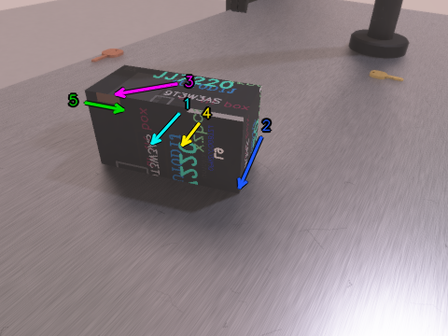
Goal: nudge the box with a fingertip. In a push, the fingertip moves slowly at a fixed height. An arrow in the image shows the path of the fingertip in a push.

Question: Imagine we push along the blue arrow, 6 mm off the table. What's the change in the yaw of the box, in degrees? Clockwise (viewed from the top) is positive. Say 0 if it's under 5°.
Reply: 40
